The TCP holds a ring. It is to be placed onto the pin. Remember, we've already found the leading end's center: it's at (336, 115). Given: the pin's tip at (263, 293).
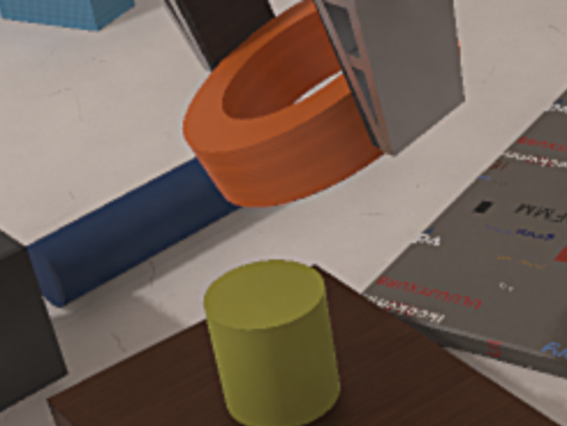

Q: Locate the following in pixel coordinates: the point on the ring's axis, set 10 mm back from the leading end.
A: (304, 61)

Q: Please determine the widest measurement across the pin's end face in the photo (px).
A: 122 px

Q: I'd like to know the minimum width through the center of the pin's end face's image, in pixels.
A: 67 px

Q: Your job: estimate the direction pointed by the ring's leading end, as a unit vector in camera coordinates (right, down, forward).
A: [0.48, 0.62, 0.62]

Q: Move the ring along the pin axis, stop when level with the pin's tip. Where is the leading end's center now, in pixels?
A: (353, 240)

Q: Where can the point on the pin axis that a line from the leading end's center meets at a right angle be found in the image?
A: (238, 166)

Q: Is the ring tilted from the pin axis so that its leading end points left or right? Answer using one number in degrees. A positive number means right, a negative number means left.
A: +22

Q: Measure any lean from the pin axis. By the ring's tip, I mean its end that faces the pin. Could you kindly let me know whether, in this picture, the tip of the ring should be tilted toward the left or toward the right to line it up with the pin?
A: The tip should be tilted toward the left.

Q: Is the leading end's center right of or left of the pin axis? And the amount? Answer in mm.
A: right, 16.1 mm

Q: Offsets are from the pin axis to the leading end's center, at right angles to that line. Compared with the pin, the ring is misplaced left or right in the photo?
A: Right

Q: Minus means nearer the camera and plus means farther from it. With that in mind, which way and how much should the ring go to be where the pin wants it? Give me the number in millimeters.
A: -11.5 mm
